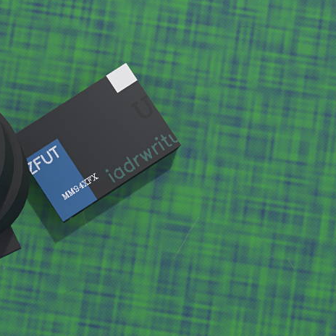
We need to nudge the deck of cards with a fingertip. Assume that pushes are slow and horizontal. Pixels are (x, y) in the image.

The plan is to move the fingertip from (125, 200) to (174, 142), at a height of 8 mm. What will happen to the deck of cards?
It slides, and turns counterclockwise by about 10° (seen from above).
